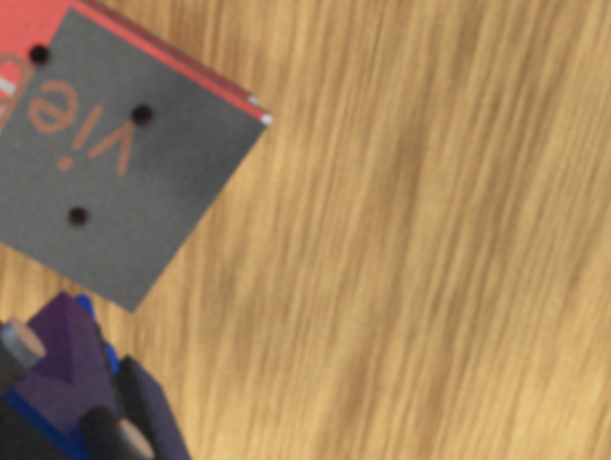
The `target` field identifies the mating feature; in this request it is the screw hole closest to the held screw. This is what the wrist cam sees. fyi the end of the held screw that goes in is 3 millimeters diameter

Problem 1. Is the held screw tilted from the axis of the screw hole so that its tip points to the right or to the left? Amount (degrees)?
Can't tell exactly from this view: probably between 26° left and 32° right. A closer look or another angle would help.

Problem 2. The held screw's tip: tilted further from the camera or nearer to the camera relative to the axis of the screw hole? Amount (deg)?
Unclear from this view: probably between 9° nearer and 52° further. A closer look or another angle would help.
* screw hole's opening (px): [77, 217]
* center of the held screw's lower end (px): [81, 302]
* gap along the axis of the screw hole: 36.7 mm
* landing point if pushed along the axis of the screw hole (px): [73, 219]
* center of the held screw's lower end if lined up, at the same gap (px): [86, 300]
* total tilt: 4°
